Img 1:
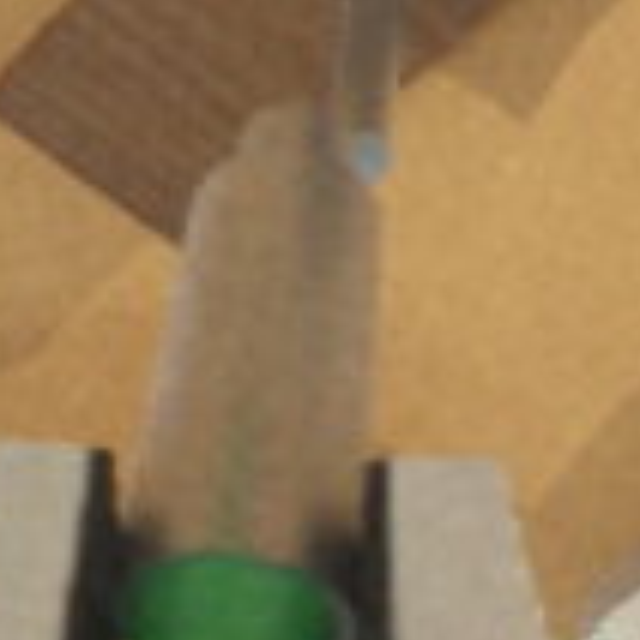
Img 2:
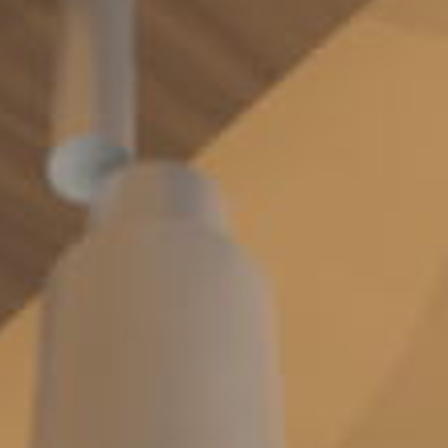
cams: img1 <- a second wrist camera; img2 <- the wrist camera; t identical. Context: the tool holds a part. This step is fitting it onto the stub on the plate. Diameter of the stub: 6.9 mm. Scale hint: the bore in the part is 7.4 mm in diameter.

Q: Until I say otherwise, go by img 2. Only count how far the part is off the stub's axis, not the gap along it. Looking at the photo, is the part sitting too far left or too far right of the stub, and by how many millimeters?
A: Too far right, 5.3 mm
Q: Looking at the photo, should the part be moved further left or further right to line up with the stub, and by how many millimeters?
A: Further left, 5.3 mm
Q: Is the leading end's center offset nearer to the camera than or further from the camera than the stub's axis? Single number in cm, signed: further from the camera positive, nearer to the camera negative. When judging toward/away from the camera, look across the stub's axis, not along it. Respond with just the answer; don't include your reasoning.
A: 0.26
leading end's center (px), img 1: (298, 149)
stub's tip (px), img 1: (356, 157)
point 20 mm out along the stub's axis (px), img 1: (338, 296)
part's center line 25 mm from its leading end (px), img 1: (272, 332)
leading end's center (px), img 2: (158, 214)
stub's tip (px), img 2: (91, 169)
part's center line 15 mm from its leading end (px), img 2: (157, 342)
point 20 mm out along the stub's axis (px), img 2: (87, 341)
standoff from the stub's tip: 0.25 cm
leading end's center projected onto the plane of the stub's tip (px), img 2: (157, 194)
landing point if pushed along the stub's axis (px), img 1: (301, 133)
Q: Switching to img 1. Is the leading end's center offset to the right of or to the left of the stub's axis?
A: left
